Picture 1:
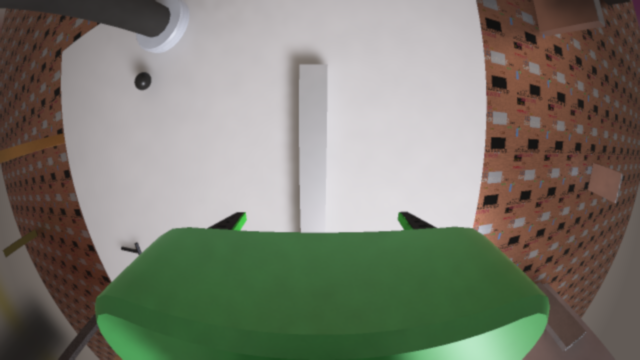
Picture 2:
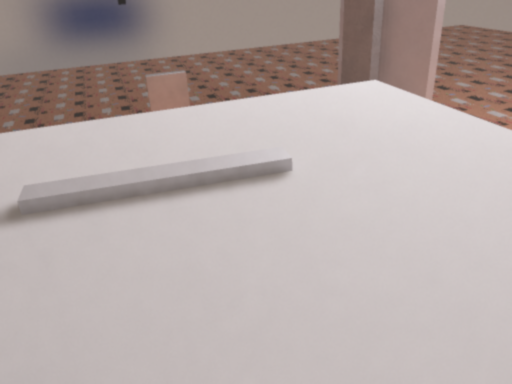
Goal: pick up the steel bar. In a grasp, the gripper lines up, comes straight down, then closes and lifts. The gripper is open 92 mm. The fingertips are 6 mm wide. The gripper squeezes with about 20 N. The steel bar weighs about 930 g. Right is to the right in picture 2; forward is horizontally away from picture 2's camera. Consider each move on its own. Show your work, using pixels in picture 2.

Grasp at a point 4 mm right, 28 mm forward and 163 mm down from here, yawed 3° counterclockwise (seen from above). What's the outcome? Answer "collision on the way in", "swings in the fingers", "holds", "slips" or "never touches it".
Open fingertips: [154, 151] and [167, 184]
Their height above the table: 4 mm
Way in: a finger hits the steel bar at [168, 174].
Answer: collision on the way in

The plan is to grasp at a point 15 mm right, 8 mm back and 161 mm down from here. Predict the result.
Open fingertips: [159, 161] and [169, 199]
Their height above the table: 6 mm
Way in: clear.
The fingers overlap it by 8 mm from their tips.
Width at the pads: 32 mm
Once gripped, the pads press on it head-on.
Weight: about 930 g
Center of mass: [163, 177], 2 mm horizontally from the middle of where it's gripped
The pads can hold that.
Answer: It's held firmly, and lifts cleanly.
